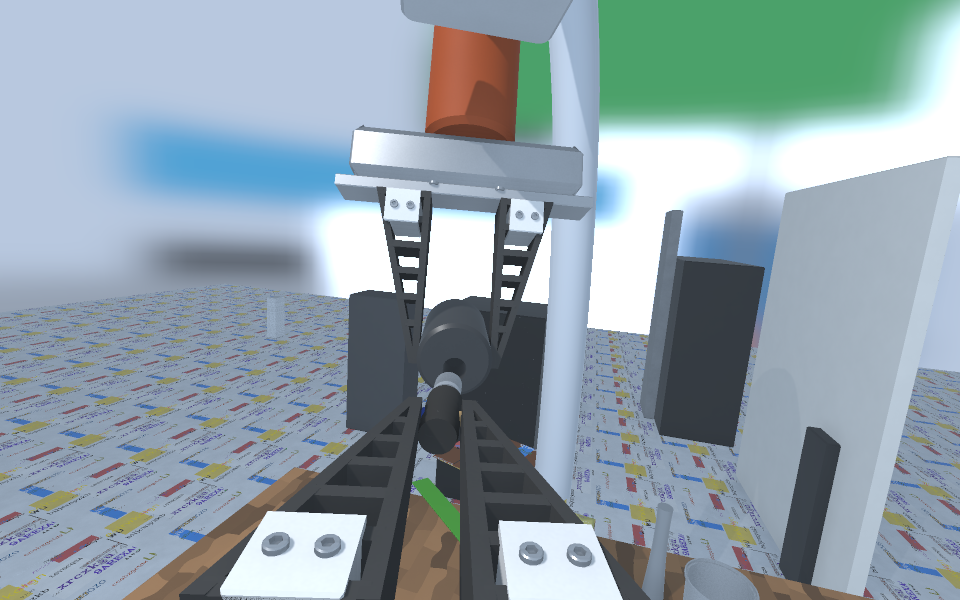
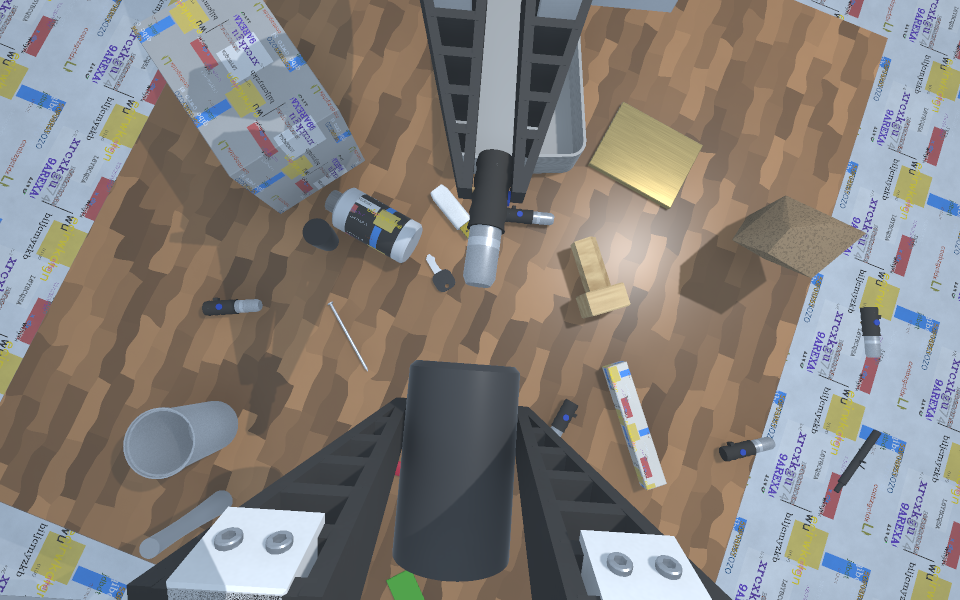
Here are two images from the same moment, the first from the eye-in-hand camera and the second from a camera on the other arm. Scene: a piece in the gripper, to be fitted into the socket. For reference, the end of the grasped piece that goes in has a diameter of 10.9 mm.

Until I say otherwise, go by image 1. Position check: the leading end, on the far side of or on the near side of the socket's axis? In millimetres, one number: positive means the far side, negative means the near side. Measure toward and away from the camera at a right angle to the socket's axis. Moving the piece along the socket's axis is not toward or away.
-4.1
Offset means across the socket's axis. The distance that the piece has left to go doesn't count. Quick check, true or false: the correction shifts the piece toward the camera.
False
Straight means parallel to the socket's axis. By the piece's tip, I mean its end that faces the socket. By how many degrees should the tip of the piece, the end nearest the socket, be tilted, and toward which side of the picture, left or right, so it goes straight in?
4° to the left
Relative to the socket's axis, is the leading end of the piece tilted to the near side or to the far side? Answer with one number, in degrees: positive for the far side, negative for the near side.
+1
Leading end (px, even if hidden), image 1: (448, 382)
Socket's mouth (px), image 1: (454, 369)
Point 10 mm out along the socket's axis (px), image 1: (454, 377)
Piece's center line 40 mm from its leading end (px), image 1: (439, 428)
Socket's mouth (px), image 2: (464, 363)
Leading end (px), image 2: (478, 285)
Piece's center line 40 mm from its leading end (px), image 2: (493, 171)
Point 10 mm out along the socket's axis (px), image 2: (467, 333)
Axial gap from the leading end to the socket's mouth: 26.0 mm
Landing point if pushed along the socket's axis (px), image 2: (472, 363)
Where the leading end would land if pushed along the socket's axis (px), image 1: (449, 361)
